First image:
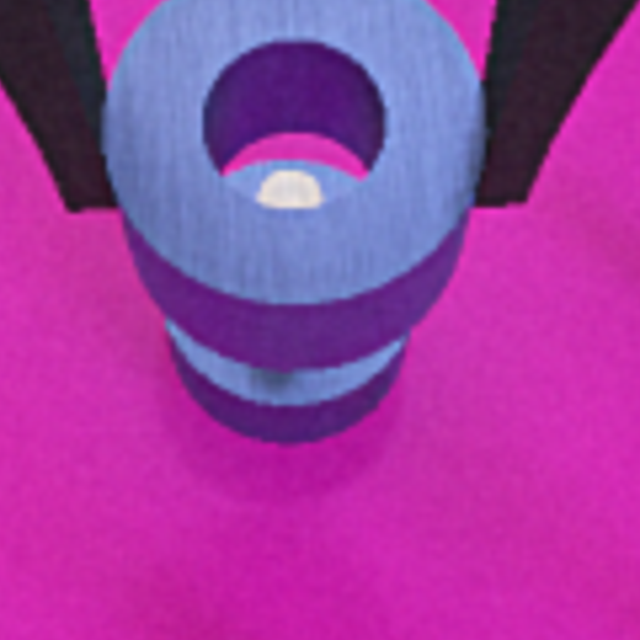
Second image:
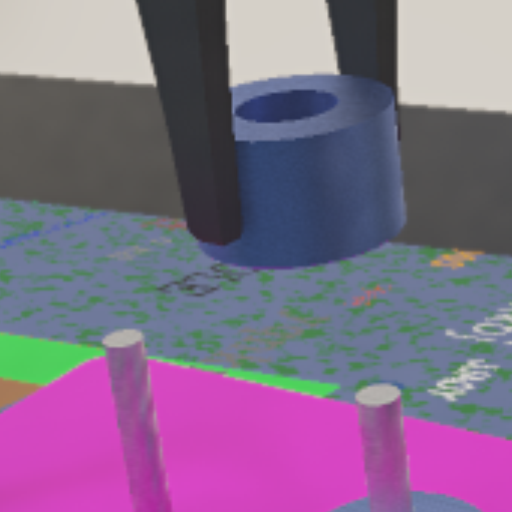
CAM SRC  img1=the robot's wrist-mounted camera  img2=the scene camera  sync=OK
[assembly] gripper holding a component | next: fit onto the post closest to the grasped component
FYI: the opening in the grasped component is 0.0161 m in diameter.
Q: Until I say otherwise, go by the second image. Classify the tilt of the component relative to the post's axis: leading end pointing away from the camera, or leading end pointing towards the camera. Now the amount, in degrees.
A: towards, 1°

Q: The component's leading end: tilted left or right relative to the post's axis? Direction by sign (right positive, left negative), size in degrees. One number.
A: -1

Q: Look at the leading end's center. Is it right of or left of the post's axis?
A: left

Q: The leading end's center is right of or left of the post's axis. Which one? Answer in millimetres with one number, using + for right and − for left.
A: -8.7

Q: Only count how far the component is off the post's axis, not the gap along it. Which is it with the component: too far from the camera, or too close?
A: Too far from the camera, 7.9 mm.

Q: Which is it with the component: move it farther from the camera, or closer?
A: Move it closer to the camera, 7.9 mm.
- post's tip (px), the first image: (290,198)
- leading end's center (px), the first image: (295,208)
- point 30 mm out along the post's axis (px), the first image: (292,84)
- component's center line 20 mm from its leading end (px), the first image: (294,124)
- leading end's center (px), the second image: (301,228)
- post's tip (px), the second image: (377,394)
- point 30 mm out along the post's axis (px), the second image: (357,221)
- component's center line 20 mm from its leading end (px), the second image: (286,108)
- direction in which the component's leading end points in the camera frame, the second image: [0.10, 0.94, 0.34]
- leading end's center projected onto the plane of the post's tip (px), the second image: (321,379)
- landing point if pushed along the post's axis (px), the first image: (292,297)
